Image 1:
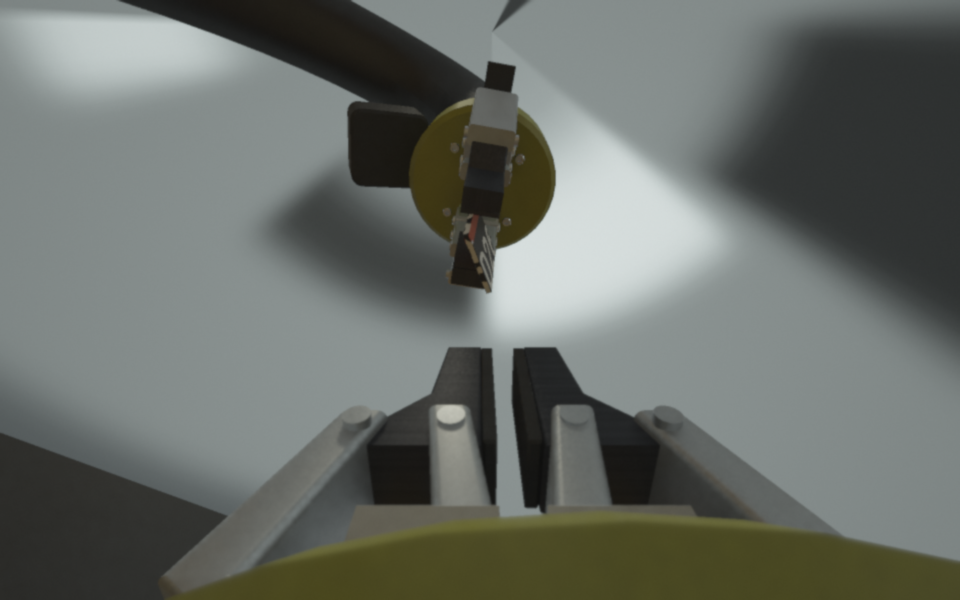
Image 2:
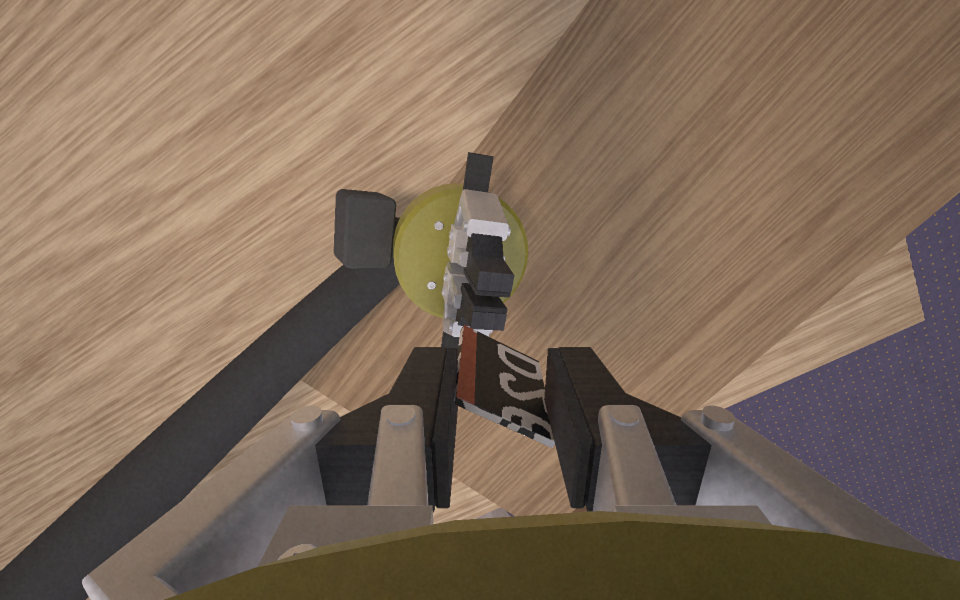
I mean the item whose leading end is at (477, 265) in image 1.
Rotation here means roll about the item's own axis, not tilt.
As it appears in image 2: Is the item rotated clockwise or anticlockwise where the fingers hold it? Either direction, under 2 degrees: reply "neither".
clockwise
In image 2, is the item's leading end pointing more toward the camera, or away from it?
away
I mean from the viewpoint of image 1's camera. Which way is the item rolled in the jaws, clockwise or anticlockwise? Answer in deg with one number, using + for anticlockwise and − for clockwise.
28.6
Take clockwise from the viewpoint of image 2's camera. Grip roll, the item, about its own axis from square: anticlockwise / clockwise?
clockwise
